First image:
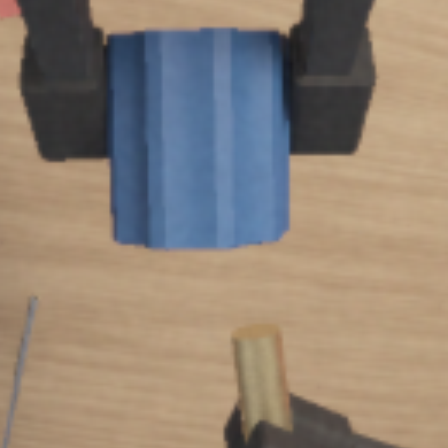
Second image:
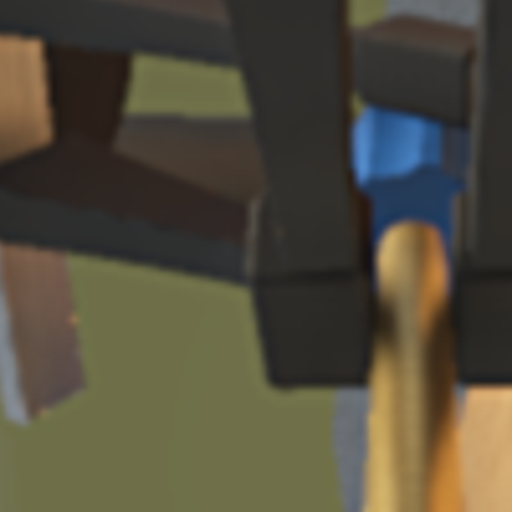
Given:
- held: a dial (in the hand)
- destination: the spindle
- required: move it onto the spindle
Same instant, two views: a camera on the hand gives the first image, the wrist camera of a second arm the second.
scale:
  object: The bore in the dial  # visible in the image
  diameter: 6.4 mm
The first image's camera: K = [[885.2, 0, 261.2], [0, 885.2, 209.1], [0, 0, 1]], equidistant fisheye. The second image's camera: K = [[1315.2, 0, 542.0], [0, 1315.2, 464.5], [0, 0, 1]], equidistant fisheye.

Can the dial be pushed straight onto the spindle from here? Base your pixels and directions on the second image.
No. Tilt the dial's back end 6° further from the camera, pivoting on its leading end. Move the dial 0.7 mm to the left and 5.1 mm nearer to the camera. Then guide it straight on.

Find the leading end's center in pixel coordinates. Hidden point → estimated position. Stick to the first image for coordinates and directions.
[199, 234]

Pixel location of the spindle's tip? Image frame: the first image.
[255, 331]

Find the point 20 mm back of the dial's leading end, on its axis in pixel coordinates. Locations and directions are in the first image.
[196, 64]

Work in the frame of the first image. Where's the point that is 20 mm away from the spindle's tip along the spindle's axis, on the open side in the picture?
[235, 166]

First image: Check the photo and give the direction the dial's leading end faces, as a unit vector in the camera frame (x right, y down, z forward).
[0.01, 0.99, 0.14]

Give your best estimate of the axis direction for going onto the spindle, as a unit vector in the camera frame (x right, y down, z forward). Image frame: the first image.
[0.12, 0.98, 0.16]

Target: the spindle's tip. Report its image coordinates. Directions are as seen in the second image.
[413, 253]

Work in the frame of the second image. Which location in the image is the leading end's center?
[420, 260]

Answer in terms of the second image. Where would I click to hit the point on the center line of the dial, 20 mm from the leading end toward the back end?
[422, 186]

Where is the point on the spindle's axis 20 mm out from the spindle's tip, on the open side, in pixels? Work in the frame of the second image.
[413, 192]

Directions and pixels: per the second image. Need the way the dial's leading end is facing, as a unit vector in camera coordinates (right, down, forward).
[0.07, 0.57, -0.82]

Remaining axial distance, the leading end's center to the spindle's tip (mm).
12.5 mm

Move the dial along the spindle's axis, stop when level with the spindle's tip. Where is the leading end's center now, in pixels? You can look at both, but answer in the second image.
[421, 305]

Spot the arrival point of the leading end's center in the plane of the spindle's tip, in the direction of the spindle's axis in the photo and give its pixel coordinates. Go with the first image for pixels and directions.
[213, 335]
